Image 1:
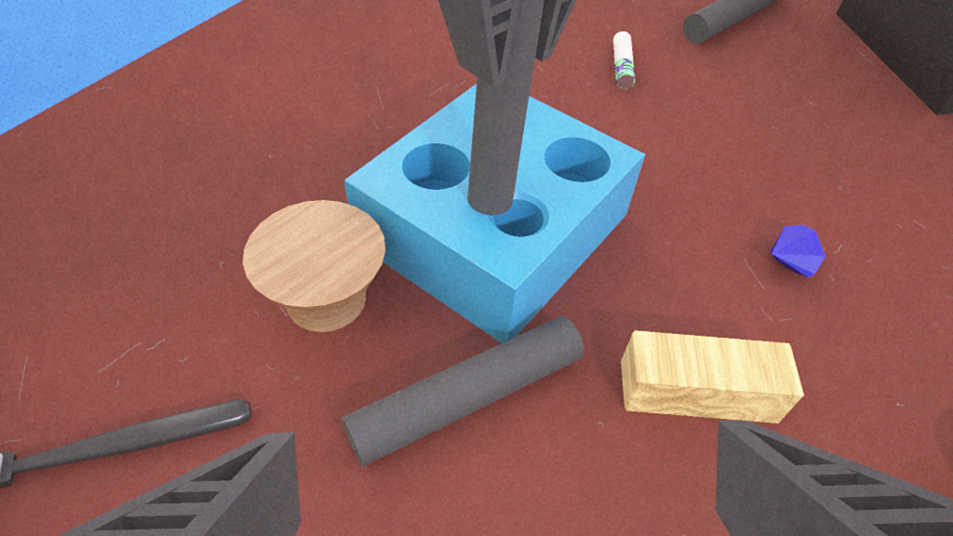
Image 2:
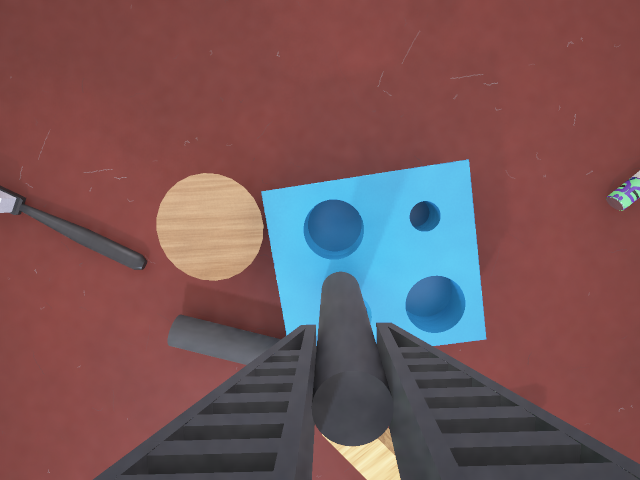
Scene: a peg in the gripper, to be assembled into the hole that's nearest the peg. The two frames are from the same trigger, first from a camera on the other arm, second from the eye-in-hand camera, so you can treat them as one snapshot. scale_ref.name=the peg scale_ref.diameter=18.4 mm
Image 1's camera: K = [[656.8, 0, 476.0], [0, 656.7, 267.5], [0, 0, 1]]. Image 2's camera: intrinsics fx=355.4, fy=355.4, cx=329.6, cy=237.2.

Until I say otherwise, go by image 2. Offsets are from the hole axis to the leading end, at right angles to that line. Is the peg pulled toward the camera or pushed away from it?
pulled
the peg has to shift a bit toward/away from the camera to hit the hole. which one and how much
away, 13.2 mm
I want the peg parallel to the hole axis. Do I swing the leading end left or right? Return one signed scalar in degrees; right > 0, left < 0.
2
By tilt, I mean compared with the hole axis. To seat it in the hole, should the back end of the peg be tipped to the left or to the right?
left
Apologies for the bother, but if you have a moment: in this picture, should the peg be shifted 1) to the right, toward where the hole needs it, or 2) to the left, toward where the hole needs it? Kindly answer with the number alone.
1
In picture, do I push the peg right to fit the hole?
Yes
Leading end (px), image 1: (490, 199)
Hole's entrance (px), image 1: (518, 214)
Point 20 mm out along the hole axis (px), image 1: (523, 177)
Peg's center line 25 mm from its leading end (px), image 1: (495, 150)
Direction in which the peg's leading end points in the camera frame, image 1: [-0.07, 0.64, 0.76]
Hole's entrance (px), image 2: (346, 316)
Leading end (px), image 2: (340, 290)
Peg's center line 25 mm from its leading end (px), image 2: (342, 307)
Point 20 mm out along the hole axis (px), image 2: (347, 333)
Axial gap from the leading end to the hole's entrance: 0.4 mm
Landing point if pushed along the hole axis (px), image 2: (340, 290)
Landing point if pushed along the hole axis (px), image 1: (490, 199)
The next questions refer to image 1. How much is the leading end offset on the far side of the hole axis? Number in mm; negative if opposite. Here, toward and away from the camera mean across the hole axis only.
6.3
